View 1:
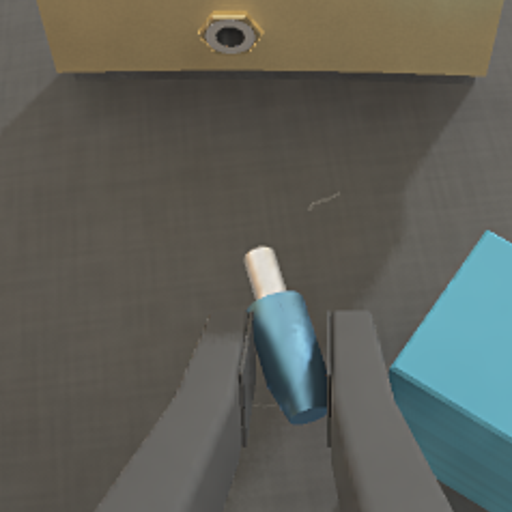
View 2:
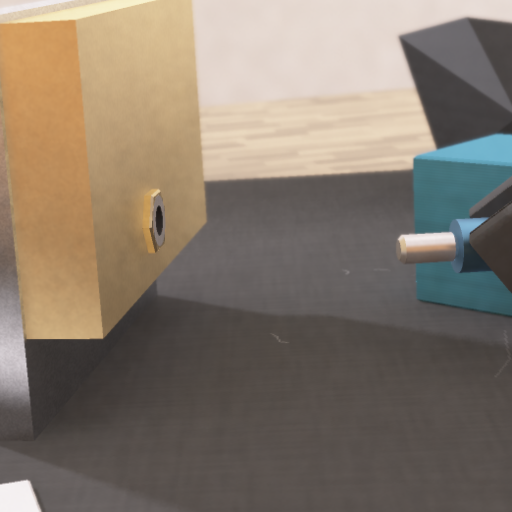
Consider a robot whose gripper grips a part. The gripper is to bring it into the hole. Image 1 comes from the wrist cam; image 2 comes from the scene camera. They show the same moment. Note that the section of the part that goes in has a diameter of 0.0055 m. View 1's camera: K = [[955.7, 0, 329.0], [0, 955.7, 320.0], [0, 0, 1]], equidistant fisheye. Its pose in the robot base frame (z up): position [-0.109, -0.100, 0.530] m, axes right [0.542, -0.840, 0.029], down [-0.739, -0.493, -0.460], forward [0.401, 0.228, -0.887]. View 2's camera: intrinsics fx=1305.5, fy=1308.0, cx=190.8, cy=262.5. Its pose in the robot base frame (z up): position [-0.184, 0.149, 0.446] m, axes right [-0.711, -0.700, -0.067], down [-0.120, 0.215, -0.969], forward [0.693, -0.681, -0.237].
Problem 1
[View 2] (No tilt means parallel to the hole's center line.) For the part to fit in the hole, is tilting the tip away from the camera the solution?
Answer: Yes
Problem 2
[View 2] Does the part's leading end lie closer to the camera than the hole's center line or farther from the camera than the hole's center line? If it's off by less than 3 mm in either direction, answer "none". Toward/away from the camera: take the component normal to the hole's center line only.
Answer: Farther
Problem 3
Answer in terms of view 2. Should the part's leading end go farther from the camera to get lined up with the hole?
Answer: No
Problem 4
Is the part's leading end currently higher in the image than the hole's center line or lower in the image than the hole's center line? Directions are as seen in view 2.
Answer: Lower
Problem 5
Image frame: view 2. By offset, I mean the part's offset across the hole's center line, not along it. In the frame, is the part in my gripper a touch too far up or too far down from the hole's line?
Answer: down
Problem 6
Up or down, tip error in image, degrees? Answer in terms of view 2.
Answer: Down 2.3°
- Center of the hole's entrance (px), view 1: (230, 36)
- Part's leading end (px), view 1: (257, 252)
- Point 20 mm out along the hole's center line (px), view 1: (223, 115)
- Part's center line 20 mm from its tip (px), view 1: (289, 353)
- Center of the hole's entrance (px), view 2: (159, 220)
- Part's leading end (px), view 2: (398, 249)
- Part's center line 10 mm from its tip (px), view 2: (450, 246)
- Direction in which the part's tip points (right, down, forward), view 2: [-0.99, 0.06, -0.08]
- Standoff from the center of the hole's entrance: 44.0 mm
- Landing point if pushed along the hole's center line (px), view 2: (170, 253)
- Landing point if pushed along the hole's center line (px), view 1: (267, 65)
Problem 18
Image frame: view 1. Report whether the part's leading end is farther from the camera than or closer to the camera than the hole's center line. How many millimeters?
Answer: 7.5 mm farther
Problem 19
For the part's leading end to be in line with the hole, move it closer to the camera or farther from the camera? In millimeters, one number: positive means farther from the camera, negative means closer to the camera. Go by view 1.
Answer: -7.5
